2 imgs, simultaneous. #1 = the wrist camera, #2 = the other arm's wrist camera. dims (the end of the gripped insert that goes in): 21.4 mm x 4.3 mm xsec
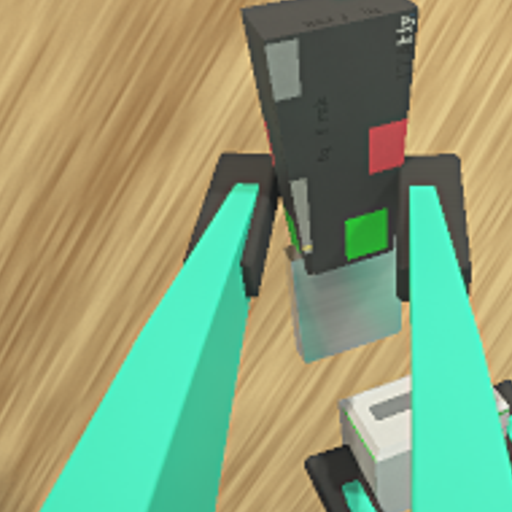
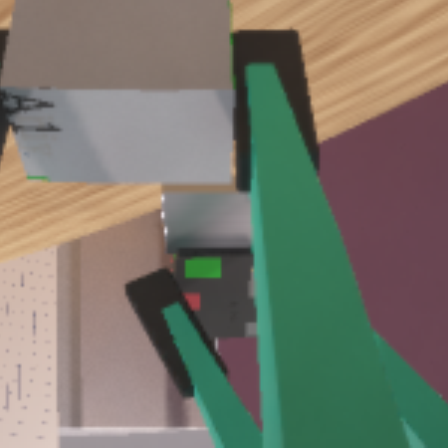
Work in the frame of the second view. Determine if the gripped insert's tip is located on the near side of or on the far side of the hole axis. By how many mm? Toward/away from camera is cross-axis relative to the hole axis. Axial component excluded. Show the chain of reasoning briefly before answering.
The second view: tip at (216, 183), hole at (136, 132)
The first view: tip at (349, 341), hole at (417, 397)
Let g be the gap along the axis, d the offset away from the second view's camera, and s the offset to the right in the second view
s ≈ 13.8 mm
In the second view it looks 11.9 mm out along the axis: 0.54 g - 0.84 d + 0.07 s = 11.9
In the first view it looks 11.4 mm out along the axis: 0.62 g + 0.72 d - 0.33 s = 11.4
Solving: g = 23.4 mm, d = 2.0 mm
Final answer: 2.0 mm to the far side

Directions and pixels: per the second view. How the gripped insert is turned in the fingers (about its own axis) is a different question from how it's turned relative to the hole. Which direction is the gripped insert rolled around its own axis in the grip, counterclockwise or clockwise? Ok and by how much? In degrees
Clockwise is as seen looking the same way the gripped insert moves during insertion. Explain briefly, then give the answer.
Across its tip, its midline runs from (163, 184) to (270, 181)
Square in the fingers, that would run from (168, 204) to (263, 162)
So it's rolled about 27° counterclockwise
Final answer: 27 degrees counterclockwise

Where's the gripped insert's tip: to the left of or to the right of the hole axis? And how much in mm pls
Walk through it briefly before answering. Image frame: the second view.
Tip at (216, 183), hole at (136, 132)
Gap along the axis ≈ 23.4 mm
Pushed straight in, it lands at (217, 117)
Its miss has a component of 81.6 px right
Scale that way ≈ 5.92 px/mm
Offset = 81.6 / 5.92 = 13.8 mm
Final answer: 13.8 mm right

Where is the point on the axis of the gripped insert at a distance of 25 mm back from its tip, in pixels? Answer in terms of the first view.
(343, 252)

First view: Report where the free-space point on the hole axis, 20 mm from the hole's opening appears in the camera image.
(417, 340)

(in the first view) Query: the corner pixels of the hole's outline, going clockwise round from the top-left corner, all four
(367, 406), (455, 373), (465, 386), (376, 421)

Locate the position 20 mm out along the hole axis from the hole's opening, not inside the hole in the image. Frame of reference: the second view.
(143, 188)

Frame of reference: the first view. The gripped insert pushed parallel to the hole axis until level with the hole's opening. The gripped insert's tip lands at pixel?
(355, 409)
